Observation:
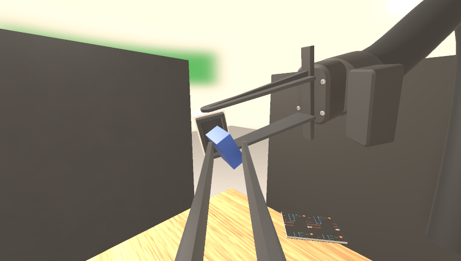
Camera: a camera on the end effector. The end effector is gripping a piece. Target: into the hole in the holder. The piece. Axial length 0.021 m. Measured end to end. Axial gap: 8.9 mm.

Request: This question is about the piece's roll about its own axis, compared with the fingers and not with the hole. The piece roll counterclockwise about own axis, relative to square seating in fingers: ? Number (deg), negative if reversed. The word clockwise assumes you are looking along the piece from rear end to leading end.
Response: 30
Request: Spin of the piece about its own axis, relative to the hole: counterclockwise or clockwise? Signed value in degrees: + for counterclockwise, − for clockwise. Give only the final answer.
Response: 19
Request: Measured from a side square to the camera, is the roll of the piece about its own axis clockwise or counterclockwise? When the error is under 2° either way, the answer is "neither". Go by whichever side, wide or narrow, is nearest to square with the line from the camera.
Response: clockwise
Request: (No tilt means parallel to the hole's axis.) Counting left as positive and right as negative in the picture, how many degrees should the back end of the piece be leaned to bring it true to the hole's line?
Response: 15°
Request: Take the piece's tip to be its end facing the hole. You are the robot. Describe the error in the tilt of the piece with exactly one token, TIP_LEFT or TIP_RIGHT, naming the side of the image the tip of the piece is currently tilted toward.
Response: TIP_LEFT
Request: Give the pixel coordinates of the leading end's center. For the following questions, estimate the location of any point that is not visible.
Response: (219, 142)
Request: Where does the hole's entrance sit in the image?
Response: (215, 138)
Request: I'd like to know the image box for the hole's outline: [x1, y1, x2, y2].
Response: [200, 117, 229, 157]
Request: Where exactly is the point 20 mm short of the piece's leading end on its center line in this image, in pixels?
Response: (231, 152)
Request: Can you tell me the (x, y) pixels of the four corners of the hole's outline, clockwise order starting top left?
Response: (200, 122), (221, 117), (229, 151), (209, 157)
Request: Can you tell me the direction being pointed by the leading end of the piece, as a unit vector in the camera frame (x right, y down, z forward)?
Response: [-0.47, -0.28, 0.84]
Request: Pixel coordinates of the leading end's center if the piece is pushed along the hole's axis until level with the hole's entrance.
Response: (217, 137)
